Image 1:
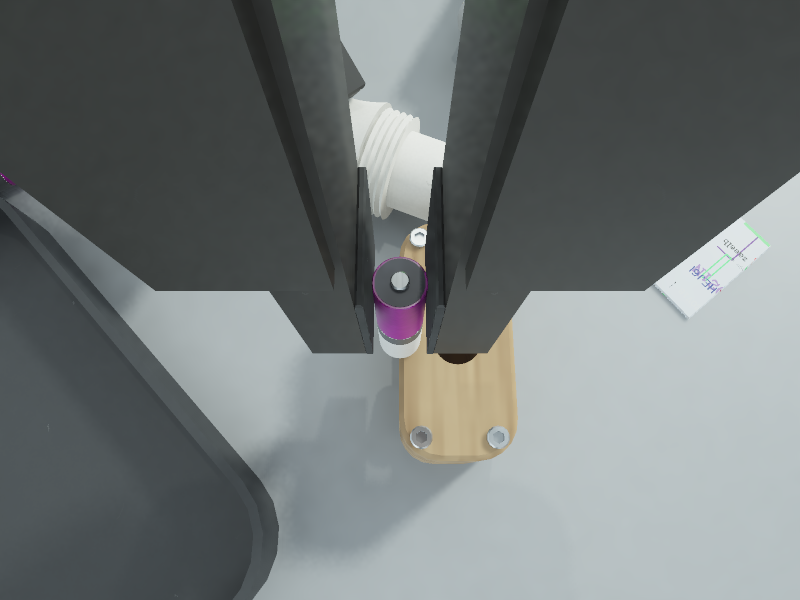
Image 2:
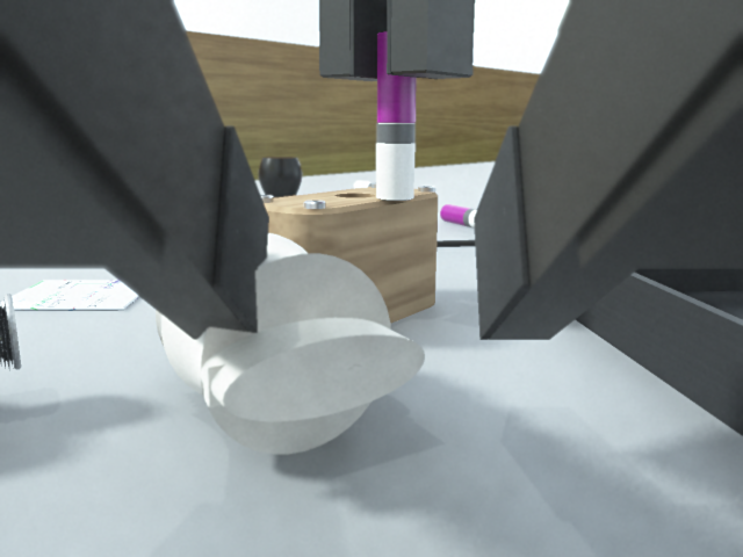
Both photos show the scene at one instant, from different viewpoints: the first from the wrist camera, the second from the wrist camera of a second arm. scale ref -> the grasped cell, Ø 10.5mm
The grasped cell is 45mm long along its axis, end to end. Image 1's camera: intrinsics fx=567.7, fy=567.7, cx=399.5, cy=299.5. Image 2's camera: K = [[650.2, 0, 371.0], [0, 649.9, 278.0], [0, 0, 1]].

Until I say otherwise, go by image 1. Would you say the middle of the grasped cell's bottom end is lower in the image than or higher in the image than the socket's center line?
Higher
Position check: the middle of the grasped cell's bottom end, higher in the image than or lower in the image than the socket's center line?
Higher
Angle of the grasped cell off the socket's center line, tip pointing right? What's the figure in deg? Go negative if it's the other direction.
0
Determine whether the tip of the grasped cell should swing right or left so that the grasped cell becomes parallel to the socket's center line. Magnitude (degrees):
0°
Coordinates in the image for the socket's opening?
[457, 341]
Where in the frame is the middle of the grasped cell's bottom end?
[399, 338]
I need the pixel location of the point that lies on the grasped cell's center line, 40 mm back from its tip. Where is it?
[399, 289]
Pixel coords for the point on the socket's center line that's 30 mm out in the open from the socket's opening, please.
[471, 308]
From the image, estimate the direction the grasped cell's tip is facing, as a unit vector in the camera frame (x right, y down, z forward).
[0.00, 0.30, 0.95]
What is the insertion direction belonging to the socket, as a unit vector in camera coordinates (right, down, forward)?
[0.00, 0.30, 0.96]
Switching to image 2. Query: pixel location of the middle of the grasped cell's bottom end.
[395, 198]
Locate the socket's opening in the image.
[355, 195]
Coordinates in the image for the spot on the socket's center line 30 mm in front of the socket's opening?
[355, 90]
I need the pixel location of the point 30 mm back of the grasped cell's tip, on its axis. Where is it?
[396, 87]
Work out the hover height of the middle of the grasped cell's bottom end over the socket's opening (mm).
0.2 mm
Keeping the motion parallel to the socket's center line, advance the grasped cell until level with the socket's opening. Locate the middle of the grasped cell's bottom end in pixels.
[395, 199]
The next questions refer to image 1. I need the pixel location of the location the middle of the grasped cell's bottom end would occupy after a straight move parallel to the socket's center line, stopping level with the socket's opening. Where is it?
[399, 338]
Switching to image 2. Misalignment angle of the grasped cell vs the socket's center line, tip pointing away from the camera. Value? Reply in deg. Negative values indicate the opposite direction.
0
